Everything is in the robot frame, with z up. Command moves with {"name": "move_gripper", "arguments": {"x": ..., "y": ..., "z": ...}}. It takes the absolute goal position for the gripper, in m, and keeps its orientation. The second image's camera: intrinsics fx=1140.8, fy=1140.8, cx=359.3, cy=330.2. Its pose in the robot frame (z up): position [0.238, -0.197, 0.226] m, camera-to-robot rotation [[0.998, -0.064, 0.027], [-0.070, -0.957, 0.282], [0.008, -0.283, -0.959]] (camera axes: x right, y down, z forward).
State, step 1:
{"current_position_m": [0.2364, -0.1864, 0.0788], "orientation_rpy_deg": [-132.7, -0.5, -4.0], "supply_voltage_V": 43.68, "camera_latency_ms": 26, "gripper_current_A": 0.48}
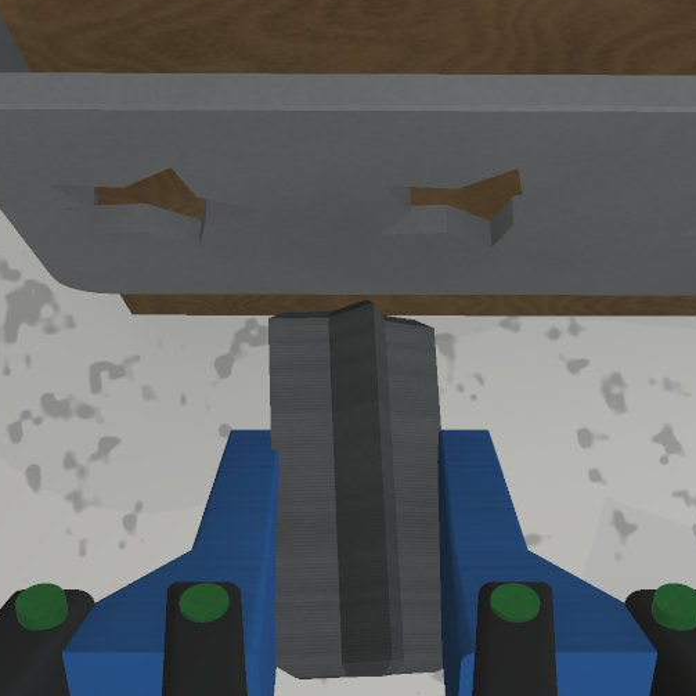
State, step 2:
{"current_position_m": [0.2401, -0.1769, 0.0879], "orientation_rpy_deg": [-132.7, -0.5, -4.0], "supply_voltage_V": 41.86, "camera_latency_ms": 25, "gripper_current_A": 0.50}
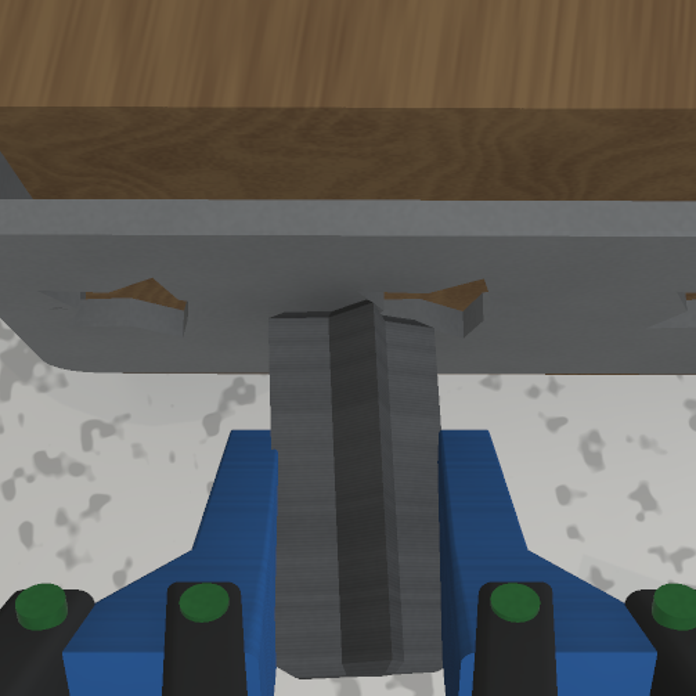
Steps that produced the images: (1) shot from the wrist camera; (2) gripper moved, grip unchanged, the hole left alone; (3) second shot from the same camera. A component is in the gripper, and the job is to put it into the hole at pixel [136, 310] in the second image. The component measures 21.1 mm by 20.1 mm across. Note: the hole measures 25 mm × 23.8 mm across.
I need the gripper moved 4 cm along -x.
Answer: {"name": "move_gripper", "arguments": {"x": 0.2001, "y": -0.1769, "z": 0.0879}}
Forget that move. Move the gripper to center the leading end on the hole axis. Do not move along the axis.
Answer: {"name": "move_gripper", "arguments": {"x": 0.2139, "y": -0.1751, "z": 0.0858}}
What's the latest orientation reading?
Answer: [-132.7, -0.5, -4.0]
